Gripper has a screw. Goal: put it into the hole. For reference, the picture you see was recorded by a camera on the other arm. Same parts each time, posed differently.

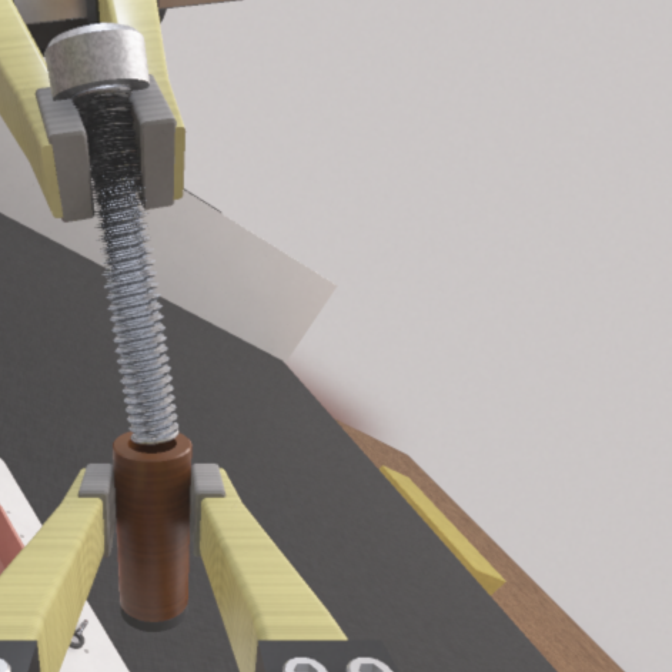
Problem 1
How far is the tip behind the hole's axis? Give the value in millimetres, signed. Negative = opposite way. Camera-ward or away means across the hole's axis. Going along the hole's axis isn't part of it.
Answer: -4

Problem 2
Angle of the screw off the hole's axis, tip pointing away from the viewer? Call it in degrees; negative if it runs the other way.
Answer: -3.8
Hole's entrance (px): [152, 443]

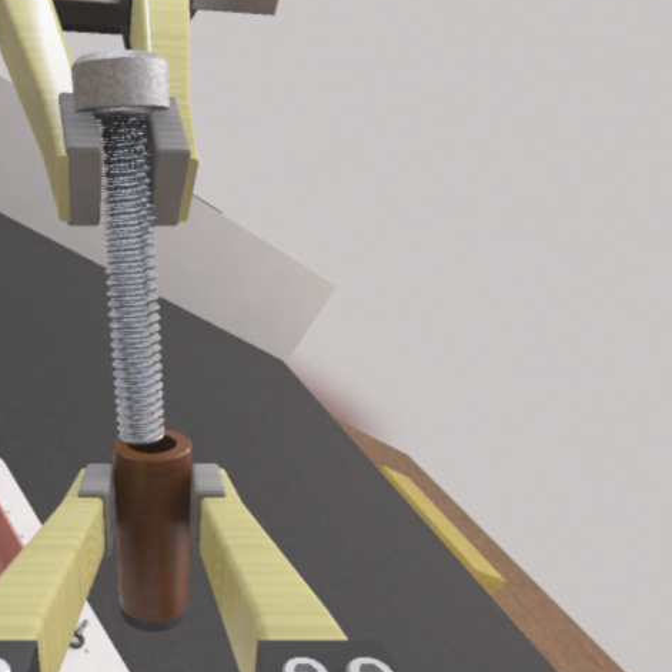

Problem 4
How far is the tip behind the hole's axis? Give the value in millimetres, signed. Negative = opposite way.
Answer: 4

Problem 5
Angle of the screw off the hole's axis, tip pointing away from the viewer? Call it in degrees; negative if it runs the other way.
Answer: 0.4
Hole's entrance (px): [152, 443]

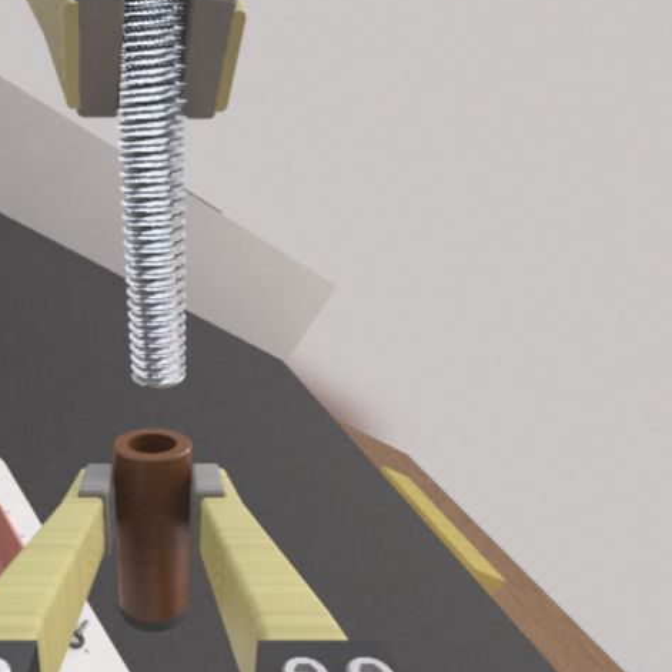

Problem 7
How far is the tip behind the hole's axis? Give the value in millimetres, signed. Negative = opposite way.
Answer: -8

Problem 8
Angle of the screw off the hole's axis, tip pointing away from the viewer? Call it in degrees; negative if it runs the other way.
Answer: 10.7
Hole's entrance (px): [152, 443]
